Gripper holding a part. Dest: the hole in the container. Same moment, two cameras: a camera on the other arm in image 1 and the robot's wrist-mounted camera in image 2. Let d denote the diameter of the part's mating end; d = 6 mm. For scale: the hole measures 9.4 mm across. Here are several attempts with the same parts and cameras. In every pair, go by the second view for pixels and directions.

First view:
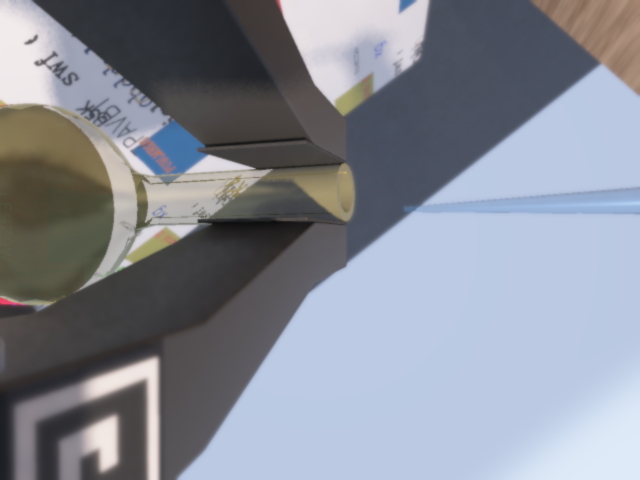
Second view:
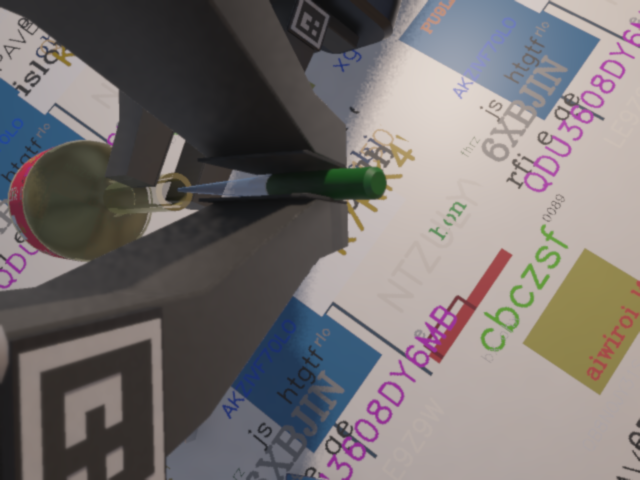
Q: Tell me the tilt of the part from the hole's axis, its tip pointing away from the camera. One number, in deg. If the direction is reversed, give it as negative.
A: 0.4

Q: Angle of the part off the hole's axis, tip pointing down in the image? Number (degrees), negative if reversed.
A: -2.1

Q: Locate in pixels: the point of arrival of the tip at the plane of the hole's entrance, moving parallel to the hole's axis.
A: [162, 192]

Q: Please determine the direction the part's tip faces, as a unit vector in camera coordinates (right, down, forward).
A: [-0.64, -0.06, 0.77]

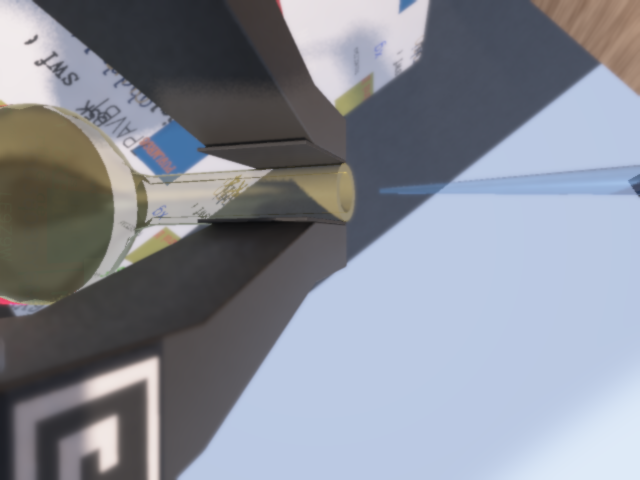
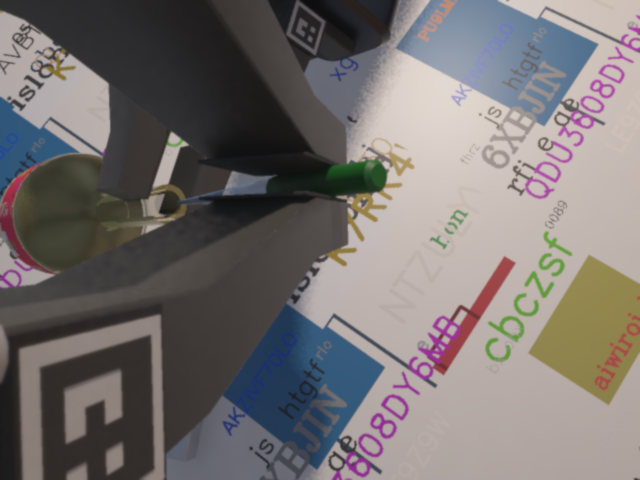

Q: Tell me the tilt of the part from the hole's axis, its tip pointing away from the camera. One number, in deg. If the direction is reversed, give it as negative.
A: 0.0

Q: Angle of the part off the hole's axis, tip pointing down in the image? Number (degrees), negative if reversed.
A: 0.0

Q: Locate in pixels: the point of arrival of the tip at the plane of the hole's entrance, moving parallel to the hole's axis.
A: [168, 204]

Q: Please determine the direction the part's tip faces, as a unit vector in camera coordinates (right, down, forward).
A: [-0.64, 0.00, 0.77]

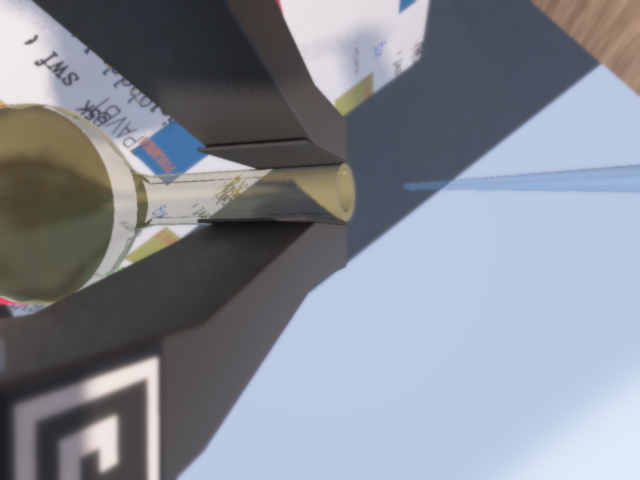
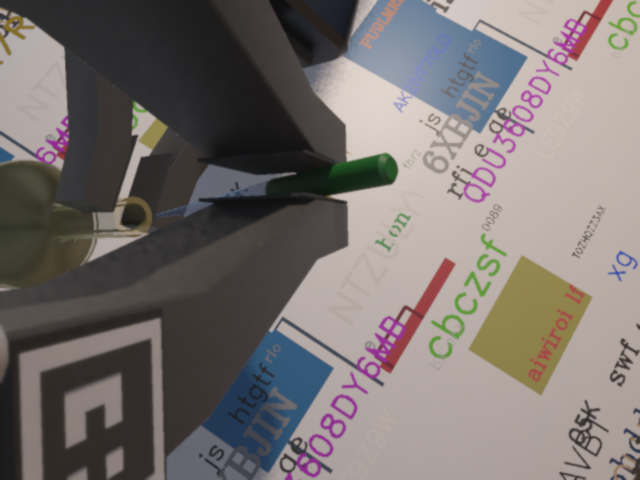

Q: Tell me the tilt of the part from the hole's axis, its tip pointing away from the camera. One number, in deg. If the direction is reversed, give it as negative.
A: -0.5

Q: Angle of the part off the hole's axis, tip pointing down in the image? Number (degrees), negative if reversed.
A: 3.8

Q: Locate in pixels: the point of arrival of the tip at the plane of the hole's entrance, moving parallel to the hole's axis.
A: [135, 217]

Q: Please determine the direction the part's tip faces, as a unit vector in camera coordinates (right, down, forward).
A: [-0.73, 0.08, 0.68]

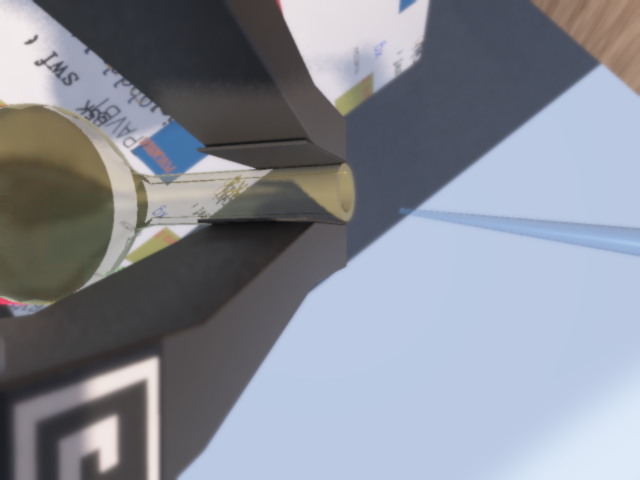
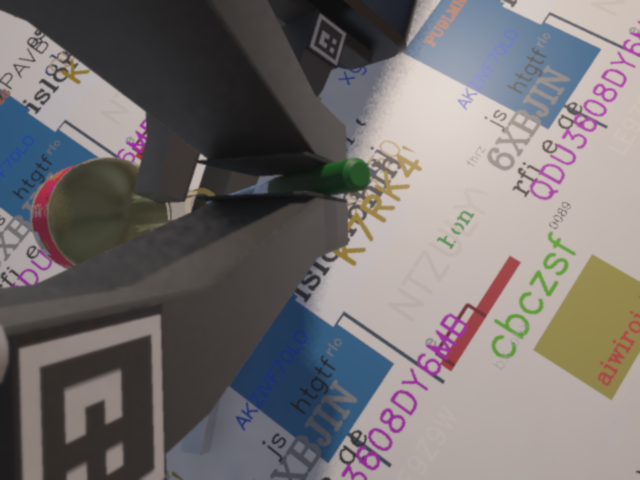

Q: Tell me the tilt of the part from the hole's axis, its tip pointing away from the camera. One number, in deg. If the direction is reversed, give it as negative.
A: 9.2

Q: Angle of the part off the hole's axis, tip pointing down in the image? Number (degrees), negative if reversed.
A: 1.4

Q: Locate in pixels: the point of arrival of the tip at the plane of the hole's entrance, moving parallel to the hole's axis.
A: [190, 206]

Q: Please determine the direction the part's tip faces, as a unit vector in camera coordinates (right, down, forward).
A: [-0.51, 0.01, 0.86]

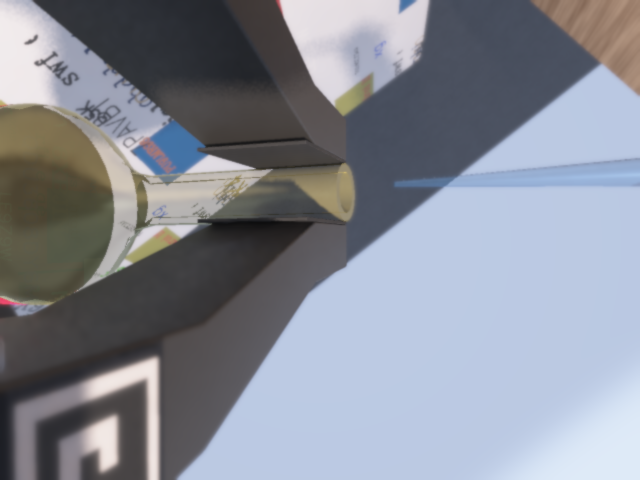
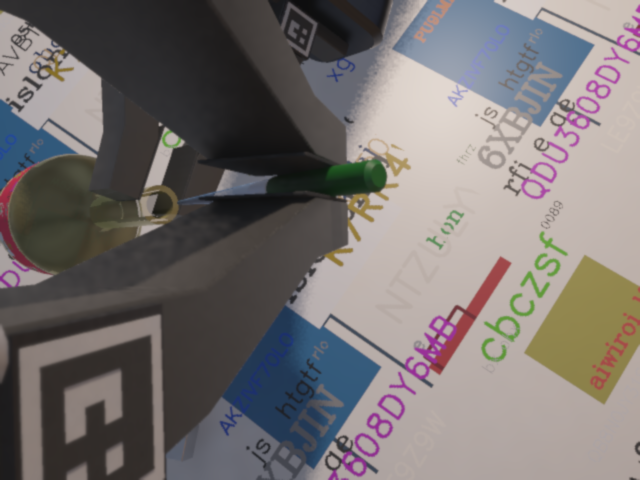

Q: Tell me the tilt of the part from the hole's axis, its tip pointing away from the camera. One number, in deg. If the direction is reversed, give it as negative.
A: -0.1

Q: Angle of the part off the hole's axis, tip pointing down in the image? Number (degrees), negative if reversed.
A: -0.1

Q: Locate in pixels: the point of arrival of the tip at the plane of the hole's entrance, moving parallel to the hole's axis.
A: [163, 204]

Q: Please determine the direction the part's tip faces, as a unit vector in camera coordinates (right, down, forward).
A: [-0.64, 0.00, 0.77]

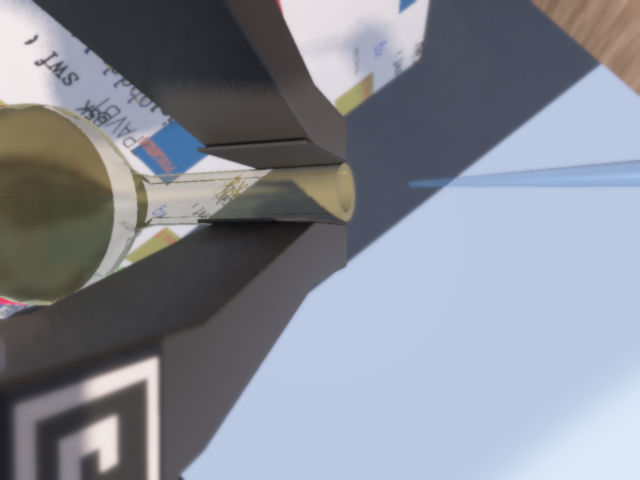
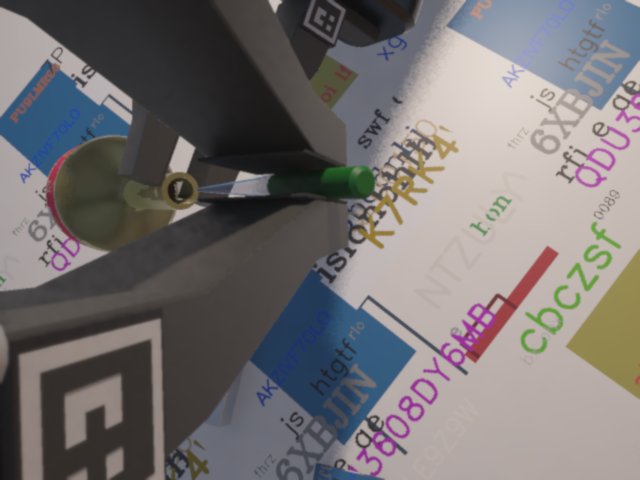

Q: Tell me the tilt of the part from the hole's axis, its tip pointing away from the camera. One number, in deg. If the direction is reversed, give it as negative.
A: 0.0

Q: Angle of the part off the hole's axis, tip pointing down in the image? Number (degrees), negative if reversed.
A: -0.4

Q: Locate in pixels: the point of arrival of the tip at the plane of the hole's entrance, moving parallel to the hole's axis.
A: [183, 190]

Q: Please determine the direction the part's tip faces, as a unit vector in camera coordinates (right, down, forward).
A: [-0.55, -0.06, 0.83]
